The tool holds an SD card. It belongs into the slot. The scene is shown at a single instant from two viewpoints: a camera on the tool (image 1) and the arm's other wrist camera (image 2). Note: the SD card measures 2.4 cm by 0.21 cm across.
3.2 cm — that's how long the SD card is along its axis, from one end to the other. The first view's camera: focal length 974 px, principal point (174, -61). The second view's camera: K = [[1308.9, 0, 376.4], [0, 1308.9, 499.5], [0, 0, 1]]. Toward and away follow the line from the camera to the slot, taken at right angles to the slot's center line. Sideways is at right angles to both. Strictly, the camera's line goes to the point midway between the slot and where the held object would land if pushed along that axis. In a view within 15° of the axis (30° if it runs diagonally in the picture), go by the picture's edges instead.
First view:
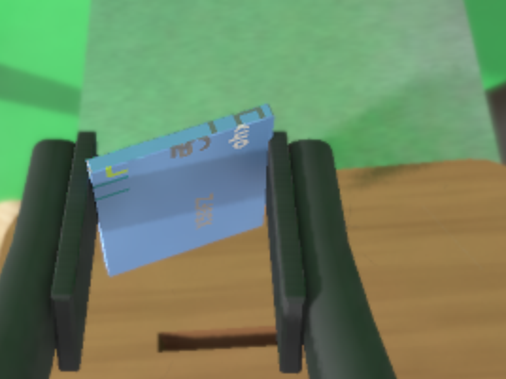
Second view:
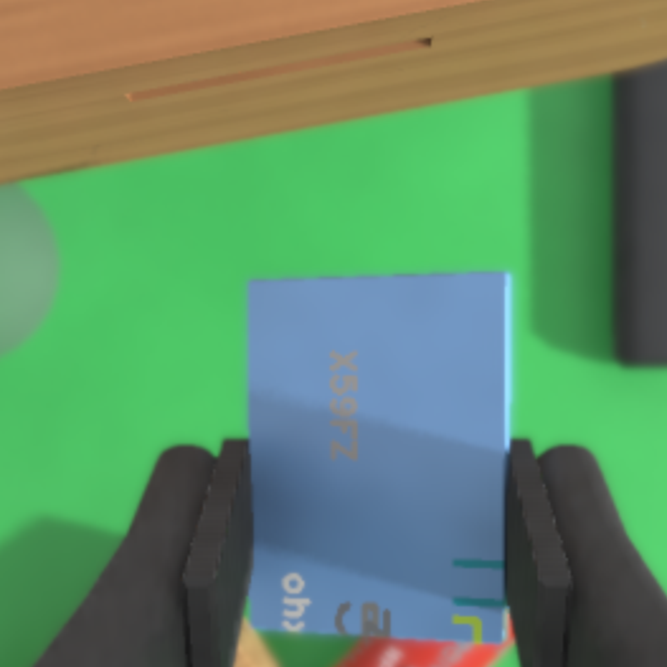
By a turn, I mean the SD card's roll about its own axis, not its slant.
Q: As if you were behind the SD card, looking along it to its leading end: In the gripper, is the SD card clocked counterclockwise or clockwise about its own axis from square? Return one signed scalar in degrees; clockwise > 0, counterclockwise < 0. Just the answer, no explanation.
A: -20
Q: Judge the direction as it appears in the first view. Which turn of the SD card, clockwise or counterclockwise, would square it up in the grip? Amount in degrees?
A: 20 degrees clockwise
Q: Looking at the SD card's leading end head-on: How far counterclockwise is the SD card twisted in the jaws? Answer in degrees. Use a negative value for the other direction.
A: -20
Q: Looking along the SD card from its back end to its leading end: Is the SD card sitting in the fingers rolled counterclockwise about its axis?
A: Yes
